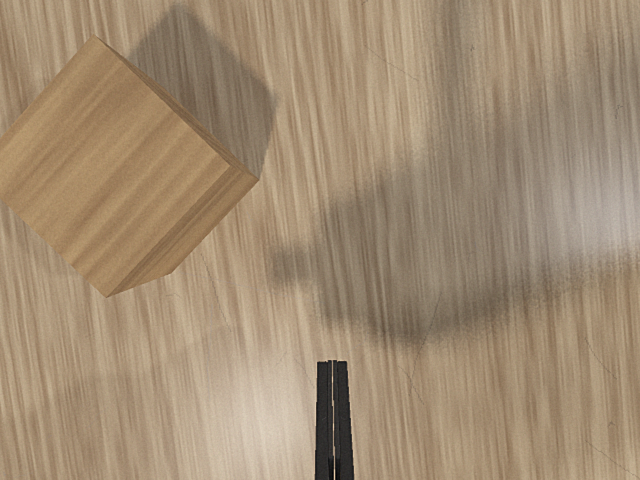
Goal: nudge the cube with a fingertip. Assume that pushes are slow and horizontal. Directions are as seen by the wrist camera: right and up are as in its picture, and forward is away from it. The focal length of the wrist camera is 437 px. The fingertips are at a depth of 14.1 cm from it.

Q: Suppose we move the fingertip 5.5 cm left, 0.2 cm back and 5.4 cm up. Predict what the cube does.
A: It slides along with almost no turn.

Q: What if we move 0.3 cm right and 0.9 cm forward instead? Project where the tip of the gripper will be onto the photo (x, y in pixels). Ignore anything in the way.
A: (340, 371)

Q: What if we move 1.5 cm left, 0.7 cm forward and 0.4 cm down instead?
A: (286, 383)

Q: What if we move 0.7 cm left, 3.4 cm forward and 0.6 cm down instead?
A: (311, 366)
